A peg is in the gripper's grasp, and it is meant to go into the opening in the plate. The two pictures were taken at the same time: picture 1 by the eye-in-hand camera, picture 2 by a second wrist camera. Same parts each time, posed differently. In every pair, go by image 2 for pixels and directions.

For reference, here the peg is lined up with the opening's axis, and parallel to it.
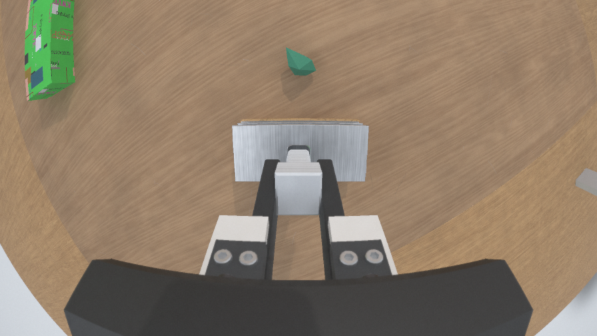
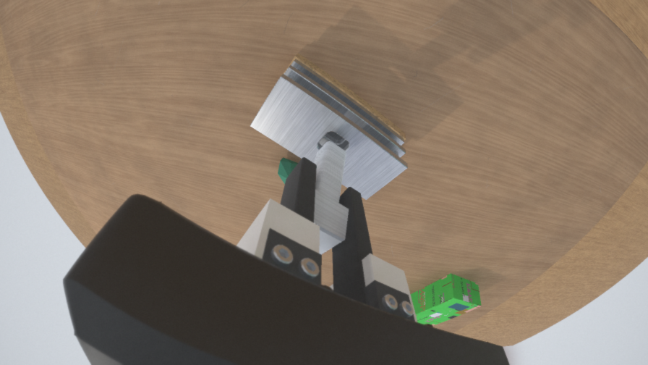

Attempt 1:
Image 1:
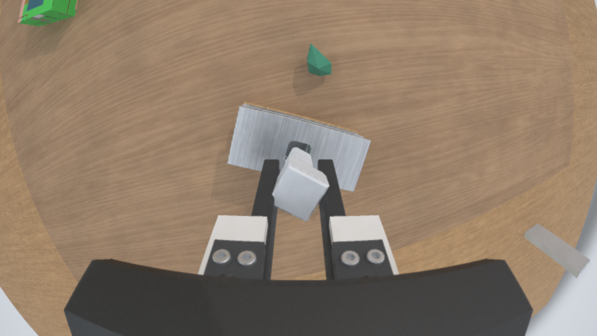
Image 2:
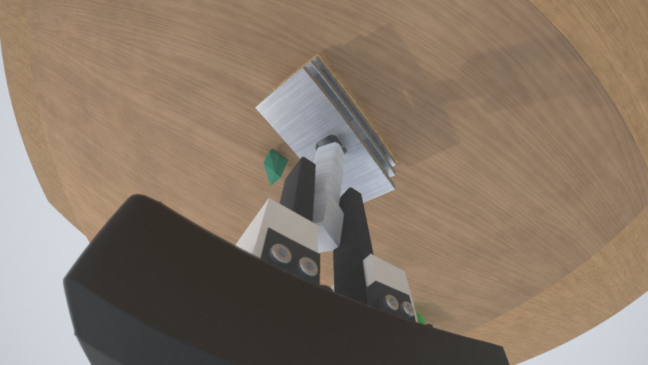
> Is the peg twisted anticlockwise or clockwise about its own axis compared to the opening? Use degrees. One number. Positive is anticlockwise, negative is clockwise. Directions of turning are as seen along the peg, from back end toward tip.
-13
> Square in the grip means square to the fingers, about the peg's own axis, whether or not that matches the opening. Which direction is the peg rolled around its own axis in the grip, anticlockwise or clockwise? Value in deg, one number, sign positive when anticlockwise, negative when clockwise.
-29
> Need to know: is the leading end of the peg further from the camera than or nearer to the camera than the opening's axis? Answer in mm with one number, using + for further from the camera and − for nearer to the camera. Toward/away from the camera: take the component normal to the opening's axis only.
-1.9
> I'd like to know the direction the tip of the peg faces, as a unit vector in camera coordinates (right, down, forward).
[0.15, -0.68, 0.72]
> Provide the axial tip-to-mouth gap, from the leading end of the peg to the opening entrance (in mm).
7.6 mm
